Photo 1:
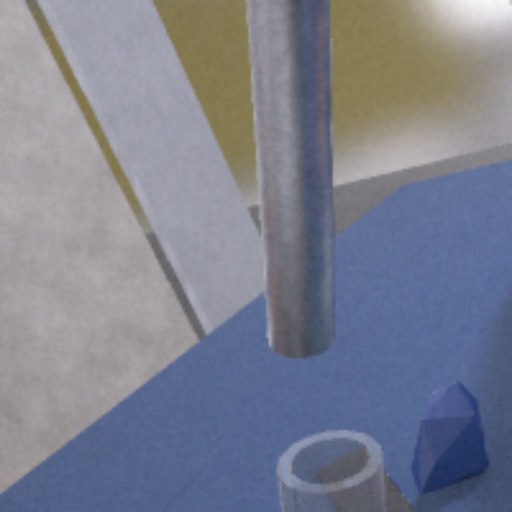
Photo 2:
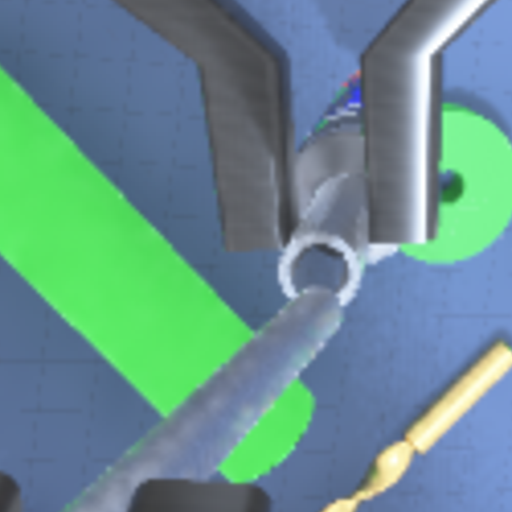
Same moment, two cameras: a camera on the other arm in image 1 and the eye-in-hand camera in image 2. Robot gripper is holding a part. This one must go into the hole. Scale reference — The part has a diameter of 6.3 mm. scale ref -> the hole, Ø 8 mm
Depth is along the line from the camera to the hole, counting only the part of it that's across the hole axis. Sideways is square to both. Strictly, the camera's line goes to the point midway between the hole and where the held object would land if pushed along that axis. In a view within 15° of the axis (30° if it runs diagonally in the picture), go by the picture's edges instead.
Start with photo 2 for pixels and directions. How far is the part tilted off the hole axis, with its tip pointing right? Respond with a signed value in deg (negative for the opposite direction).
8
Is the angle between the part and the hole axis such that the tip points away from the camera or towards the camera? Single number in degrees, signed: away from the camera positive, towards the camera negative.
4
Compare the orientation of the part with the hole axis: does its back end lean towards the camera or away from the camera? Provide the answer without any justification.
Towards
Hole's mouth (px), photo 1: (330, 459)
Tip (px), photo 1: (302, 339)
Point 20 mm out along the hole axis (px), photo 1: (315, 291)
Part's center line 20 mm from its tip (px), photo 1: (295, 155)
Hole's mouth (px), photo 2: (319, 272)
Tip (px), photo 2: (317, 312)
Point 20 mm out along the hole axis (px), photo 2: (295, 329)
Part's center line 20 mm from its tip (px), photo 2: (270, 360)
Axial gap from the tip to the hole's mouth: 14.5 mm
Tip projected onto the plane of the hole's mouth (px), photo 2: (333, 272)
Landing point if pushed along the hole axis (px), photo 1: (314, 458)
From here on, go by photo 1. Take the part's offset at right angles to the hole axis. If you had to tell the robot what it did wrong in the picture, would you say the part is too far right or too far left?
I'd say it's too far left.
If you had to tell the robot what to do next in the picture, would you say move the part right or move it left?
I'd say move it right.
